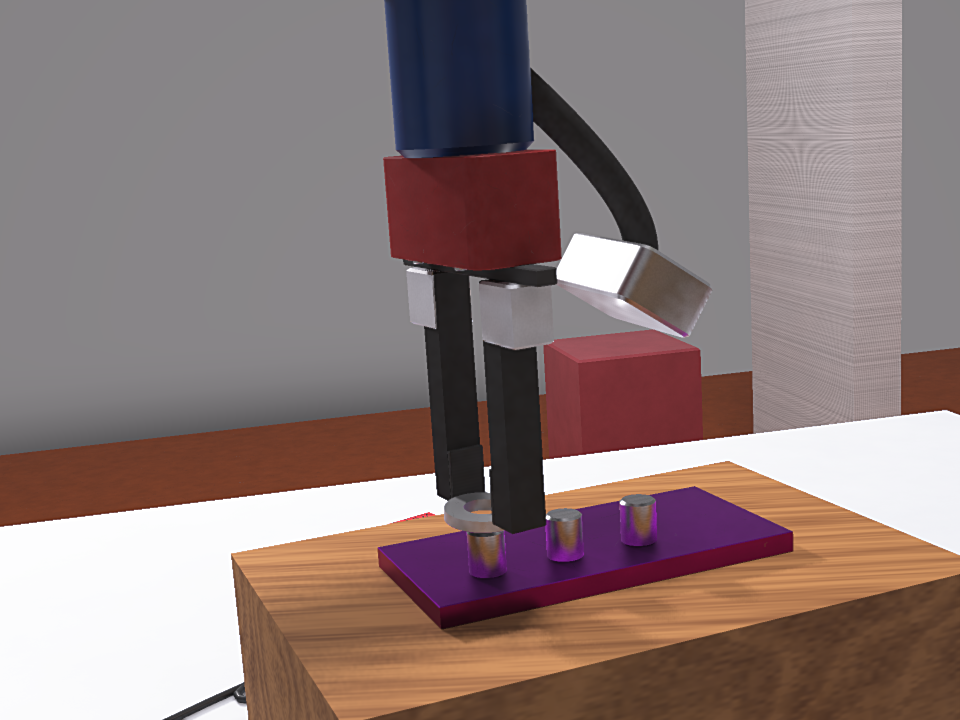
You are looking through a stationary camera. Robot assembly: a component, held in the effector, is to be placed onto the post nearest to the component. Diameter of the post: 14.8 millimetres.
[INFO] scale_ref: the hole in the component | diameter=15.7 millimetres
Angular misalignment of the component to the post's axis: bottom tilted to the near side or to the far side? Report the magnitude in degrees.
Far side, 3.7 deg
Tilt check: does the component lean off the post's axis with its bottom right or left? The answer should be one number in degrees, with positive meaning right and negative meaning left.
-2.8
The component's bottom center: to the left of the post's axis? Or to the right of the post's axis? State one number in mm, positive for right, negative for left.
-0.2
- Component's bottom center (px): [483, 517]
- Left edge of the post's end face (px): [468, 529]
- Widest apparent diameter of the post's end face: 33 px
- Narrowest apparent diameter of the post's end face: 11 px
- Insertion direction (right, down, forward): [0.06, 0.98, 0.19]
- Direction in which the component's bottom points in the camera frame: [0.01, 0.97, 0.25]
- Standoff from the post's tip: 4.4 mm
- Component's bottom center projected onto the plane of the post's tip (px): [484, 528]
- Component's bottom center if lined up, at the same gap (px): [484, 517]
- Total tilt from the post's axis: 4.7 deg
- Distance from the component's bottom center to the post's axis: 0.3 mm
